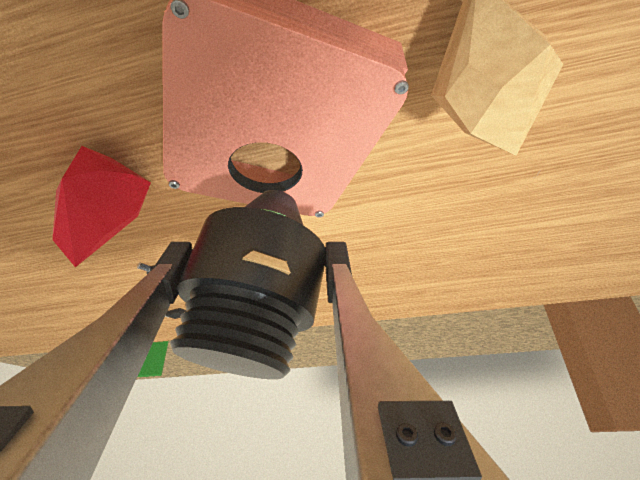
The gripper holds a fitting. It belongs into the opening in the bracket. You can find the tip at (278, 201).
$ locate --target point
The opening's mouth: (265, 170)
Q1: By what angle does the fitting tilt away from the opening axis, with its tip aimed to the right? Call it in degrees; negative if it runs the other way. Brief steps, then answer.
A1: Tip at (278, 201)
50 mm back along its center line: (251, 292)
If it were straight, that would be at (273, 295)
The difference has a component of 23.0 px to the left
At about 2.35 px/mm, that's 23.0 / 2.35 = 9.8 mm
Its rear end leans asin(9.8 / 50) = 11° that way, so its tip points to the right
Answer: 11
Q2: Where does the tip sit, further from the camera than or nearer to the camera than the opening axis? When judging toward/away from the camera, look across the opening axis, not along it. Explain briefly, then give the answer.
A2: Tip at (278, 201), opening at (265, 170)
Gap along the axis ≈ 14.7 mm
Pushed straight in, it lands at (279, 179)
Its miss has a component of 7.9 px further from the camera
Scale that way ≈ 1.3 px/mm
Offset = 7.9 / 1.3 = 6.1 mm
Answer: further
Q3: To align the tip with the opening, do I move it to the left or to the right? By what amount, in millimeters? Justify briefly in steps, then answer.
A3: Tip at (278, 201), opening at (265, 170)
Gap along the axis ≈ 14.7 mm
Pushed straight in, it lands at (279, 179)
Its miss has a component of 14.7 px to the right
Scale that way ≈ 1.96 px/mm
Offset = 14.7 / 1.96 = 7.5 mm
Answer: 7.5 mm left
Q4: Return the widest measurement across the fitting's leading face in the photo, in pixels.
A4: 37
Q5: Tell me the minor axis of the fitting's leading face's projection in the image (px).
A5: 21
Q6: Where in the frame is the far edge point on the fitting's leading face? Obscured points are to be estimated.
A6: (277, 212)
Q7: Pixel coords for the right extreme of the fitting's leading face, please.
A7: (296, 206)
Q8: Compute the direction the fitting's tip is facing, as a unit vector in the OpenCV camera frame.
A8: [0.18, -0.84, 0.51]
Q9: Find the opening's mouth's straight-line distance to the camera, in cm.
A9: 18.2 cm
